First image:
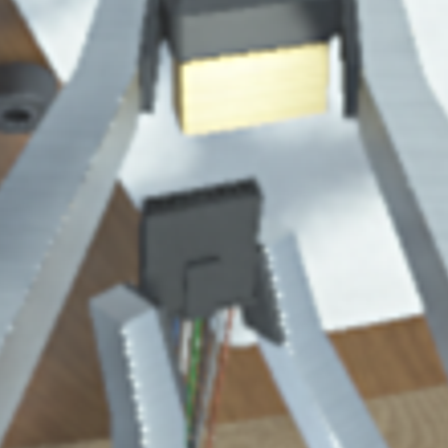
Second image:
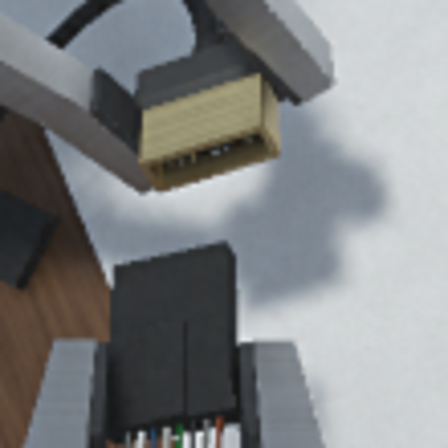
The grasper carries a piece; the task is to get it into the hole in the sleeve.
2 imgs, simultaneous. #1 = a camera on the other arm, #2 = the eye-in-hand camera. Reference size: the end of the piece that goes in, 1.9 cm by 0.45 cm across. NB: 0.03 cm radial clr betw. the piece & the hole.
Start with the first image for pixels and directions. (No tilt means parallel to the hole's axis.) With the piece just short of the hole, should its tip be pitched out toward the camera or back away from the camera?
Back away from the camera

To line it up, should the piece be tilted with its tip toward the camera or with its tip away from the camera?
Tilt it 7° with its tip away from the camera.

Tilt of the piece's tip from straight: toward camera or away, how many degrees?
Toward, 7°

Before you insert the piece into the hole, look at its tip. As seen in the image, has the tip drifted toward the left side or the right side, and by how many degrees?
The right side, 3 degrees

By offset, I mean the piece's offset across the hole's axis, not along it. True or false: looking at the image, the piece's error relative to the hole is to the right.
False

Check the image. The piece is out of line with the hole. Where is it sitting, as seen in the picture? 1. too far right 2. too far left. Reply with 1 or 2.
2
